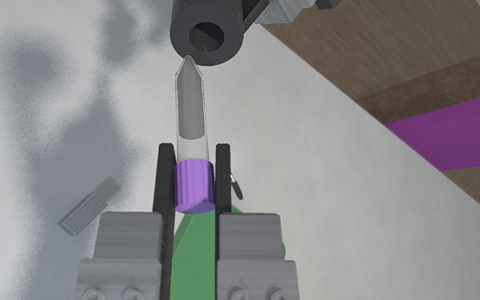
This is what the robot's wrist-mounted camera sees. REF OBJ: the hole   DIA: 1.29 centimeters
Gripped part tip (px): (188, 57)
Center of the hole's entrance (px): (206, 37)
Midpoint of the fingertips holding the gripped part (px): (195, 155)
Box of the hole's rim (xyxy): [189, 22, 224, 52]
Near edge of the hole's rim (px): (207, 22)
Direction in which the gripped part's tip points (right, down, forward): [-0.07, -0.92, 0.38]
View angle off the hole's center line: 38°
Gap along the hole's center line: 10 mm
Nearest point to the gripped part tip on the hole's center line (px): (206, 57)
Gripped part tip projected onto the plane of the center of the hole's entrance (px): (189, 37)
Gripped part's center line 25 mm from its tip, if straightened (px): (184, 114)
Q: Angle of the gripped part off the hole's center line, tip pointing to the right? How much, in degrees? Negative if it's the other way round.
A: -5
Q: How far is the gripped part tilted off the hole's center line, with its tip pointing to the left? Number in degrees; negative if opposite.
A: 5
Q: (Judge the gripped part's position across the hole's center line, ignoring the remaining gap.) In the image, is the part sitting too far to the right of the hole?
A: No
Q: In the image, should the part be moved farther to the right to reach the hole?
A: Yes
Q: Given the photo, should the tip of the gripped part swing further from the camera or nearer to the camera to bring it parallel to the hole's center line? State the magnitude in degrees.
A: 6° further
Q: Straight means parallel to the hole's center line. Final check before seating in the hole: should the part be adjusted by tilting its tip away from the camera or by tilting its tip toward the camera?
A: It should be adjusted by tilting its tip 6° away from the camera.
